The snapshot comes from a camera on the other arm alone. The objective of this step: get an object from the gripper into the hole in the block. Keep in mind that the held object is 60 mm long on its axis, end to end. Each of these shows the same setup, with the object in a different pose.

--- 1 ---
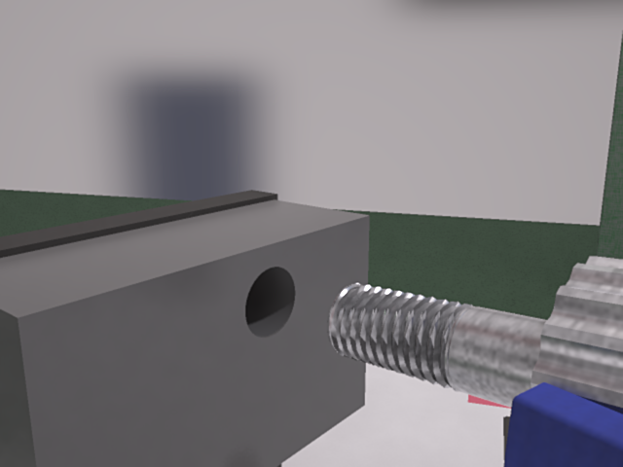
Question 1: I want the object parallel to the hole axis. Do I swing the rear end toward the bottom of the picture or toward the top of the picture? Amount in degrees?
down, 2.1°
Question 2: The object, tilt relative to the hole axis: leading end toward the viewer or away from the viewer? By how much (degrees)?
away, 5.2°
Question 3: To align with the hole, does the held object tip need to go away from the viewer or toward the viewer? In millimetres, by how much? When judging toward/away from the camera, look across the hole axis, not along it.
away, 2.8 mm
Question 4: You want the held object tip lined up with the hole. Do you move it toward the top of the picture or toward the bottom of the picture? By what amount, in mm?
down, 1.5 mm
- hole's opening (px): [271, 302]
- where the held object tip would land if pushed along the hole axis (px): [265, 294]
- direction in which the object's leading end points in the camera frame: [-0.73, -0.09, 0.68]

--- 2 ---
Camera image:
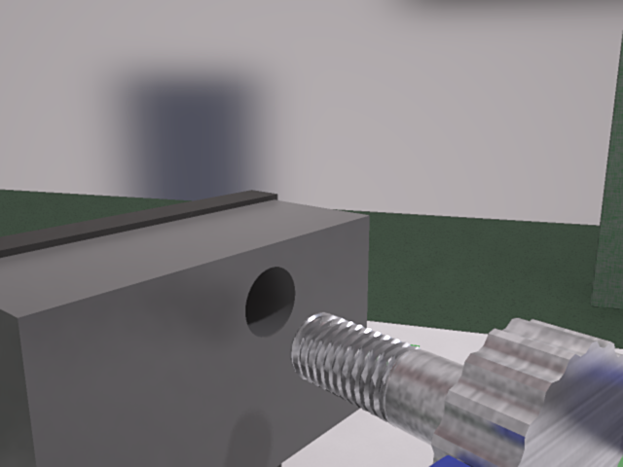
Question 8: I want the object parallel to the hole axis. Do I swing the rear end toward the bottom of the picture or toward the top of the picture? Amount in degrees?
up, 3.5°
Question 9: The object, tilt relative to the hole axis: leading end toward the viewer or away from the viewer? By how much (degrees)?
away, 9.2°
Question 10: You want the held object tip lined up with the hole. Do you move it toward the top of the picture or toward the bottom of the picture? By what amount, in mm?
up, 6.2 mm
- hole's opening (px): [271, 302]
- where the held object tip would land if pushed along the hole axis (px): [268, 328]
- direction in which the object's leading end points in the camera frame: [-0.65, -0.16, 0.74]

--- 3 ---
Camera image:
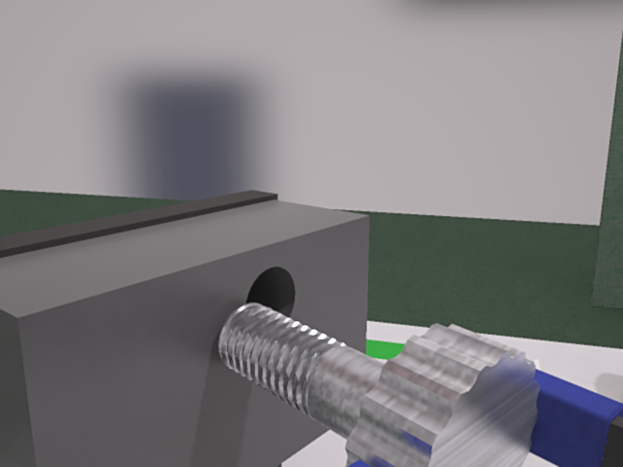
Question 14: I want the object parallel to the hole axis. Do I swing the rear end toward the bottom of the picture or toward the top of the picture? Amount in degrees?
up, 5.8°
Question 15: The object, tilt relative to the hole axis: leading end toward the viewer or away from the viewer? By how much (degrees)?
away, 3.2°
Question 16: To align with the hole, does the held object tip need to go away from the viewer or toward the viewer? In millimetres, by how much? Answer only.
away, 7.5 mm
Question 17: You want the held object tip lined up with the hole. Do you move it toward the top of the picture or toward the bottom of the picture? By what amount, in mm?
up, 9.0 mm
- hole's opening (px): [271, 302]
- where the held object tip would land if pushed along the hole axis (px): [238, 332]
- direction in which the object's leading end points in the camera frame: [-0.70, -0.23, 0.67]

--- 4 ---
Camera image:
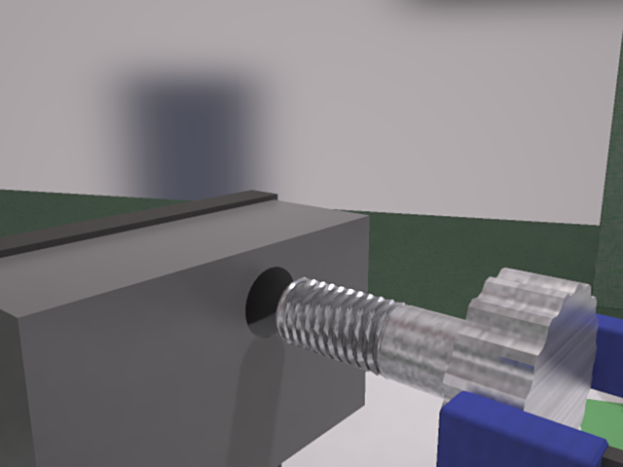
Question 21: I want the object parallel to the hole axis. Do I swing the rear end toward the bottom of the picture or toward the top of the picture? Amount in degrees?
up, 0.2°
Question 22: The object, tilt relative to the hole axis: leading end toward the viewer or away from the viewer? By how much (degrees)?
away, 0.4°
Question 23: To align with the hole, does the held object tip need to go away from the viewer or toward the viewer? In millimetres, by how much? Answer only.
toward, 0.2 mm
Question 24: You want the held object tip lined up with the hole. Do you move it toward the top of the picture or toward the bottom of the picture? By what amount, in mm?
down, 0.1 mm
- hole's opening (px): [271, 302]
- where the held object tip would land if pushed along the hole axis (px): [272, 302]
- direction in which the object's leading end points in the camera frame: [-0.76, -0.16, 0.62]

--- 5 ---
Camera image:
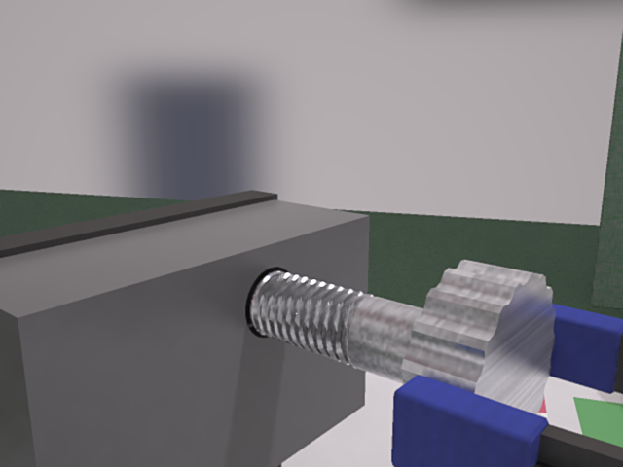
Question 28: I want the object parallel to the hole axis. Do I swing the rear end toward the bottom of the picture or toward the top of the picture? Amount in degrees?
0.0°
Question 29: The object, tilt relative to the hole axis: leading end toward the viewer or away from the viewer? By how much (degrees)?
0.0°
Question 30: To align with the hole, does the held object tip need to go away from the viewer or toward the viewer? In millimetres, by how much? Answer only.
0.0 mm
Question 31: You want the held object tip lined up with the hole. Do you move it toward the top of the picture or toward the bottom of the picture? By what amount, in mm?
0.0 mm
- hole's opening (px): [271, 302]
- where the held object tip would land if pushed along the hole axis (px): [271, 302]
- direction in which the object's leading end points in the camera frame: [-0.77, -0.16, 0.62]

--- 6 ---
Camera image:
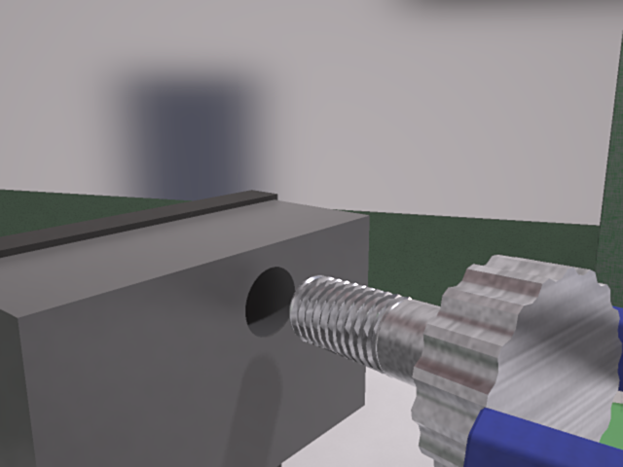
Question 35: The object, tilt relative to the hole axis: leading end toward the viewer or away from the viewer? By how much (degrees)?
away, 12.8°
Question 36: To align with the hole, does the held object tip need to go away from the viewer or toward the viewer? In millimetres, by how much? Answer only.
toward, 1.0 mm
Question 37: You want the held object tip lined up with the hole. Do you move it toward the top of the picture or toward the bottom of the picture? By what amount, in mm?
down, 1.7 mm
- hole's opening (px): [271, 302]
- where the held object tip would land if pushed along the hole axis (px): [276, 296]
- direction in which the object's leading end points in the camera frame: [-0.62, -0.12, 0.78]

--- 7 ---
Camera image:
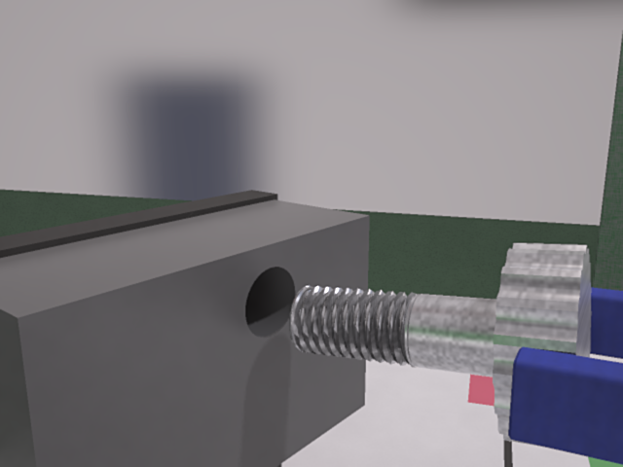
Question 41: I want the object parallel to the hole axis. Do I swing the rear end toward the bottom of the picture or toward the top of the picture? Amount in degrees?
down, 10.3°
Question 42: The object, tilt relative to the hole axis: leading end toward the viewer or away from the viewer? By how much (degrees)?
toward, 8.1°
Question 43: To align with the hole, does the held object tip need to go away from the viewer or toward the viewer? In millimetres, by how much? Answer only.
toward, 3.3 mm
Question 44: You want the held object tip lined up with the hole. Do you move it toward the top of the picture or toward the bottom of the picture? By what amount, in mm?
up, 1.3 mm
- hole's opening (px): [271, 302]
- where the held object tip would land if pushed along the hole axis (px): [278, 310]
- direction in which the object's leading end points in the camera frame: [-0.88, -0.02, 0.47]

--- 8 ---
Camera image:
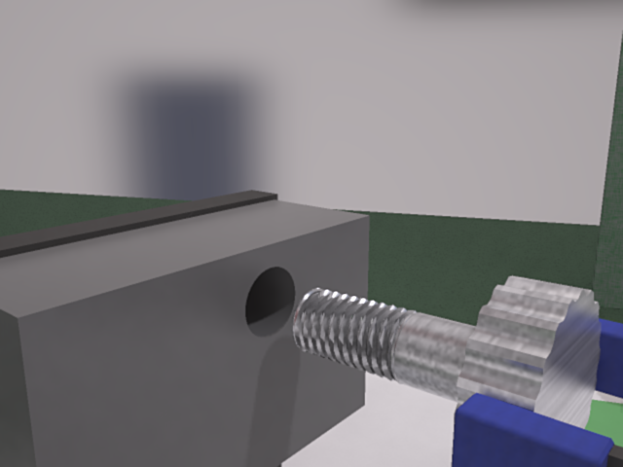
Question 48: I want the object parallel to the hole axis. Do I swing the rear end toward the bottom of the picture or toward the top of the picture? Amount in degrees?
down, 1.1°
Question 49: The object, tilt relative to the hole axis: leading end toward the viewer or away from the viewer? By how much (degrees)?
away, 0.6°
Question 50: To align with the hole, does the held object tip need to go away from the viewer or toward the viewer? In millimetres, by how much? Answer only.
toward, 7.3 mm
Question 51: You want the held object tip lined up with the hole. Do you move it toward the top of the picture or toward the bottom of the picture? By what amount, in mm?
up, 1.0 mm
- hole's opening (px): [271, 302]
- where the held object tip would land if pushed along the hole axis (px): [288, 311]
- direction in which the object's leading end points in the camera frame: [-0.77, -0.13, 0.62]
